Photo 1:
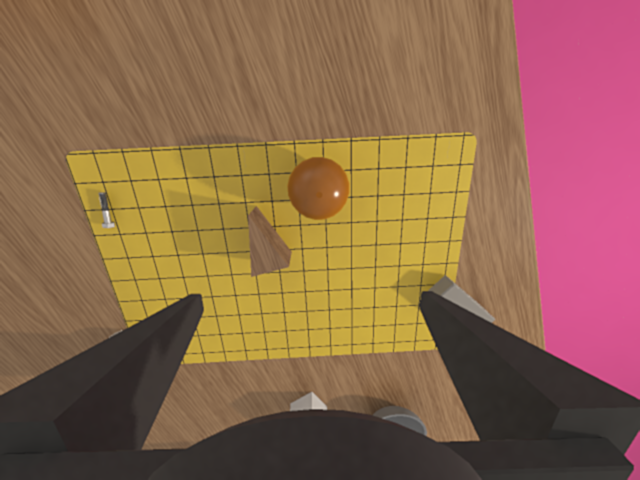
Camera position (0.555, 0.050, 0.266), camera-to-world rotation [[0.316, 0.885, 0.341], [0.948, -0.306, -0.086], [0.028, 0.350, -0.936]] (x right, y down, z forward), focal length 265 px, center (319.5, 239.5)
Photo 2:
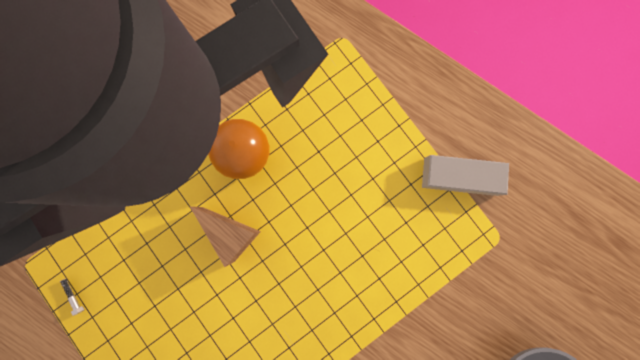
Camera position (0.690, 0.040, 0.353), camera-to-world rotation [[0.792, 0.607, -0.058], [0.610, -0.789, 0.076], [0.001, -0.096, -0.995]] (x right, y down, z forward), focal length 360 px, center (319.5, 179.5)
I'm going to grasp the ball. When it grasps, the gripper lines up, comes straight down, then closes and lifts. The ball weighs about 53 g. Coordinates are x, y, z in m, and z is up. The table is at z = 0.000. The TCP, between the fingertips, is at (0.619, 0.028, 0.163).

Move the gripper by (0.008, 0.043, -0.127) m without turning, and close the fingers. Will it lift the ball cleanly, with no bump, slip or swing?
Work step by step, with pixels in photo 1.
Open fingertips: (306, 214) and (415, 213)
Their height above the table: 0.036 m
Way in: a finger hits the ball at (305, 211).
Answer: No.
